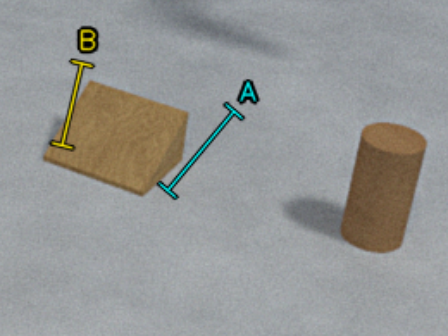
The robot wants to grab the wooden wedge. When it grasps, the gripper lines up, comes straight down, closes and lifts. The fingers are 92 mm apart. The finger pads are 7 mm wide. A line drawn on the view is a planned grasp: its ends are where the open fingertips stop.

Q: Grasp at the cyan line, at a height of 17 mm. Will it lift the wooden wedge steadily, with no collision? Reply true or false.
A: false
